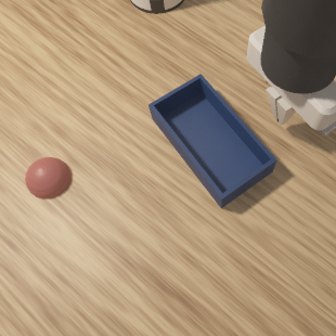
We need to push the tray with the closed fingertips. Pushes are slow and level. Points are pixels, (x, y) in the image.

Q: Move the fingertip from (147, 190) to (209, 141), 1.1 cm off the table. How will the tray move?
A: It slides along with almost no turn.
